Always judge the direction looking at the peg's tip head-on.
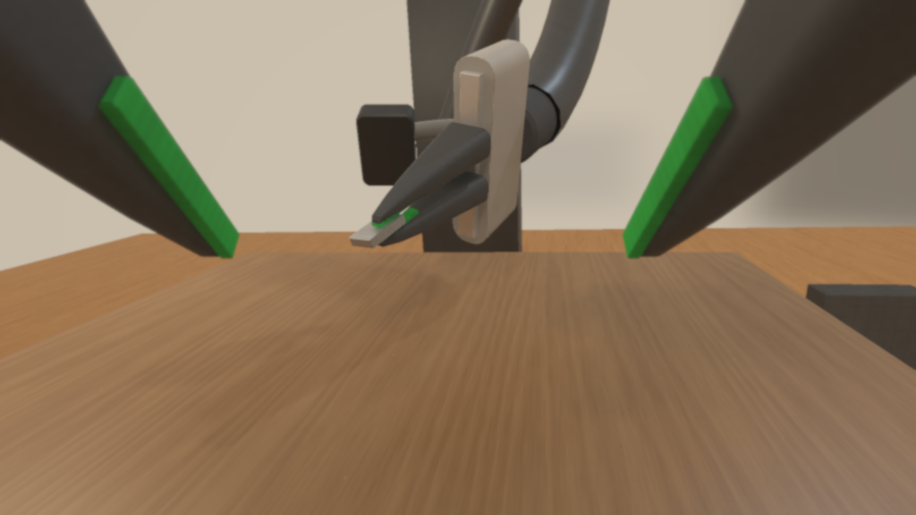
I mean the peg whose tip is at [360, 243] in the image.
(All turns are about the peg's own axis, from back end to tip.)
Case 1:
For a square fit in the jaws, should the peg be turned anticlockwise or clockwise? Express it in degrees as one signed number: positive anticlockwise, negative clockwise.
-13.4
